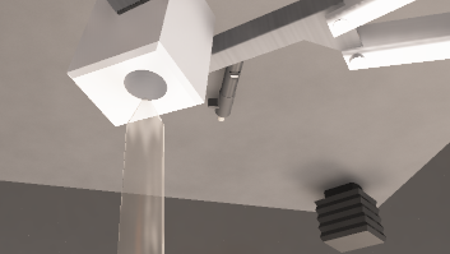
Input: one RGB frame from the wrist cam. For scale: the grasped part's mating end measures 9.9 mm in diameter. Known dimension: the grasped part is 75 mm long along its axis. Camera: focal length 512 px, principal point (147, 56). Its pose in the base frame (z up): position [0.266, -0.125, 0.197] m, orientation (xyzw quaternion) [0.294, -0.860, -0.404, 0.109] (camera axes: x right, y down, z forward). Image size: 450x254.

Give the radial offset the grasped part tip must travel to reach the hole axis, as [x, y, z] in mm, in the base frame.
[3.6, -4.4, -0.6]
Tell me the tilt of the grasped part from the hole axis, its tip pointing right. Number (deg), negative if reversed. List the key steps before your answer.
Tip at (146, 100)
30 mm back along its center line: (142, 199)
If it were straight, that would be at (123, 196)
The difference has a component of 19.4 px right
At about 4.31 px/mm, that's 19.4 / 4.31 = 4.5 mm
Its back end leans asin(4.5 / 30) = 9° that way, so its tip points left
=> -9
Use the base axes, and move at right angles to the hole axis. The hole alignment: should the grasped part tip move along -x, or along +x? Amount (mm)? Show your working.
Move right ≈ -1.2 mm, along [-0.87, -0.46, 0.14]
Move farther from the camera ≈ -5.6 mm, along [-0.46, 0.89, 0.07]
x: -1.2 × -0.87 + -5.6 × -0.46 = 3.6 mm
=> 3.6 mm +x
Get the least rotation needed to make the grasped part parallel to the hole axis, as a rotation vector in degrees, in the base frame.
[-5, 7, 1]
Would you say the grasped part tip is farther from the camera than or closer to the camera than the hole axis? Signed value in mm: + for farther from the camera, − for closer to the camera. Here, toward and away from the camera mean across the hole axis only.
5.6
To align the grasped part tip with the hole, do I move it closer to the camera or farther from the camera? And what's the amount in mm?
5.6 mm closer
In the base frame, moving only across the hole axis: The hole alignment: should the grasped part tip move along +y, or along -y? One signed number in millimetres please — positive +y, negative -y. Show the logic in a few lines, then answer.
Move right ≈ -1.2 mm, along [-0.87, -0.46, 0.14]
Move farther from the camera ≈ -5.6 mm, along [-0.46, 0.89, 0.07]
y: -1.2 × -0.46 + -5.6 × 0.89 = -4.4 mm
=> -4.4
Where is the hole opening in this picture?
(145, 85)
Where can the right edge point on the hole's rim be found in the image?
(167, 90)
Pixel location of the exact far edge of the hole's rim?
(142, 99)
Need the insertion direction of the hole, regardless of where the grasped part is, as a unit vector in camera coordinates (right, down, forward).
[0.18, -0.68, 0.71]
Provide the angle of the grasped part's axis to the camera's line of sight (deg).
49
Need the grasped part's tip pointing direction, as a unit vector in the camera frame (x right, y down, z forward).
[0.03, -0.70, 0.71]
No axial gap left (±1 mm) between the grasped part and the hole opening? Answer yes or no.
yes
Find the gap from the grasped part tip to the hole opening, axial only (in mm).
0.3
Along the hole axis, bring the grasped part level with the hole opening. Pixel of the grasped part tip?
(146, 99)
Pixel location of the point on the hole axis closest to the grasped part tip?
(145, 86)
